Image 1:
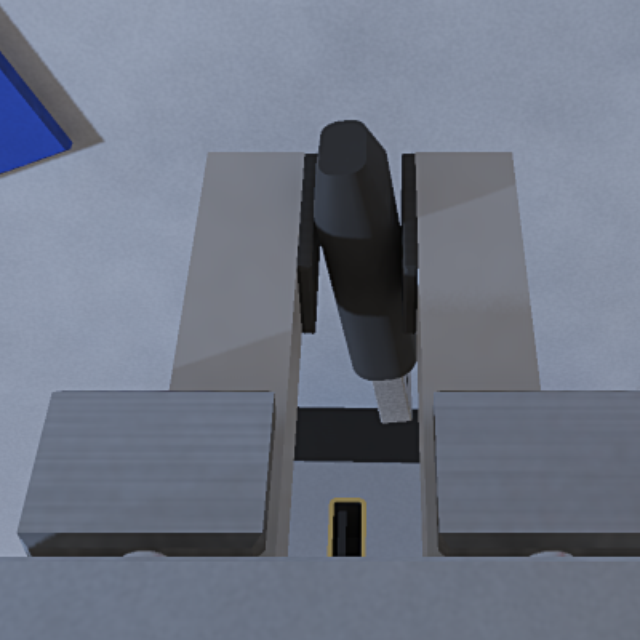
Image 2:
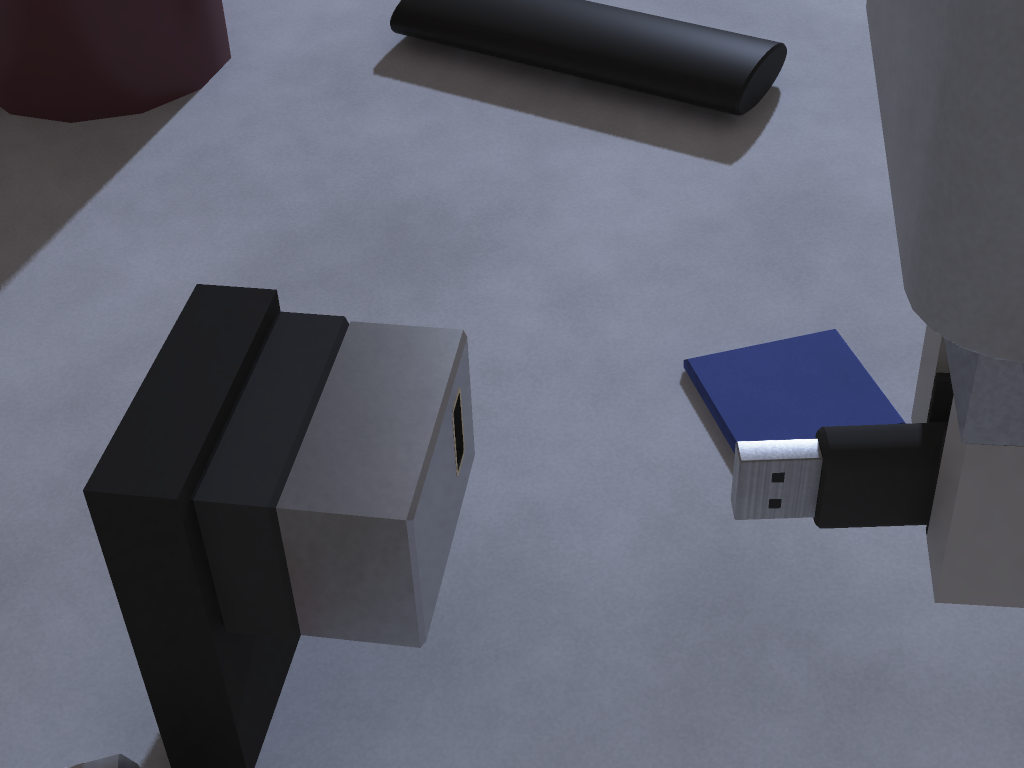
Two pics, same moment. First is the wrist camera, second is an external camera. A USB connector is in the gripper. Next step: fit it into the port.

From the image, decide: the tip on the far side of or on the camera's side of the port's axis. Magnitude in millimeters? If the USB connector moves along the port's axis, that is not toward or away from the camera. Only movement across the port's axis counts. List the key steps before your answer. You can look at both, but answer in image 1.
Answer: Image 1: tip at [396, 389], port at [347, 532]
Image 2: tip at [734, 481], port at [458, 432]
Let g be the gap along the axis, d the offset away from image 1's camera, and s the offset to the right in image 1
s ≈ 7.1 mm
In image 1 it looks 20.5 mm out along the axis: 0.51 g + 0.86 d - 0.03 s = 20.5
In image 2 it looks 40.8 mm out along the axis: 0.98 g + 0.12 d - 0.13 s = 40.8
Solving: g = 42.7 mm, d = -1.3 mm
Answer: Camera's side, 1.3 mm
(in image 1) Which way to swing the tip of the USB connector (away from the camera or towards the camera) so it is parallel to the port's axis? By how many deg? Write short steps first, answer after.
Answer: If it were straight, the USB connector would be seen about 38° from end-on
It's seen about 38° from end-on
Its back end leans 38 - 38 = 0°
Answer: 0°
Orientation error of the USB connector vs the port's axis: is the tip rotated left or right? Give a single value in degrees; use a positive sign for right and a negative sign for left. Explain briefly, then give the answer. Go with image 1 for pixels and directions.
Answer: Tip at [396, 389]
30 mm back along its center line: [365, 248]
If it were straight, that would be at [405, 246]
The difference has a component of 39.7 px left
At about 7.7 px/mm, that's 39.7 / 7.7 = 5.2 mm
Its back end leans asin(5.2 / 30) = 10° that way, so its tip points right
Answer: 10
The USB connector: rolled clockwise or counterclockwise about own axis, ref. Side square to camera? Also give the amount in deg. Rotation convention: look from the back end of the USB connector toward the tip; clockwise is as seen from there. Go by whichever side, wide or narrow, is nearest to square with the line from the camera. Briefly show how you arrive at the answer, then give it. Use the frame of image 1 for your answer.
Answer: Across its tip, its midline runs from [381, 391] to [411, 388]
Square to the camera, that would run from [381, 393] to [411, 386]
So it's rolled about 9° clockwise
Answer: Clockwise, 9°
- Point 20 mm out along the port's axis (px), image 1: [348, 467]
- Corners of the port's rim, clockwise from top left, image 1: [333, 501], [361, 501], [361, 565], [331, 565]
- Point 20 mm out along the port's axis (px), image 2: [587, 443]
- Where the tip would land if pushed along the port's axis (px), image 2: [449, 456]
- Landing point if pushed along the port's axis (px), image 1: [387, 541]
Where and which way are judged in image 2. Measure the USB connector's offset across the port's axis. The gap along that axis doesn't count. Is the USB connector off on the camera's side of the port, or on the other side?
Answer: the camera's side
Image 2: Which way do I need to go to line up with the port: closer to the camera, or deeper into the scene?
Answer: Deeper into the scene.
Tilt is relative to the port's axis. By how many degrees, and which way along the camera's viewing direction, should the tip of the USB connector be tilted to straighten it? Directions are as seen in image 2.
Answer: 7° away from the camera
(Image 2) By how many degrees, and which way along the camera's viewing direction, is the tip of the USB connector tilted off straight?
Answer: 7° toward the camera
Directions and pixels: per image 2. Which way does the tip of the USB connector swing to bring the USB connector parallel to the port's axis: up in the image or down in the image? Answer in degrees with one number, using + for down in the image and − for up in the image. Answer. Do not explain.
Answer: -7
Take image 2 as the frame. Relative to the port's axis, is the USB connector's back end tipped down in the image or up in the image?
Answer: Up
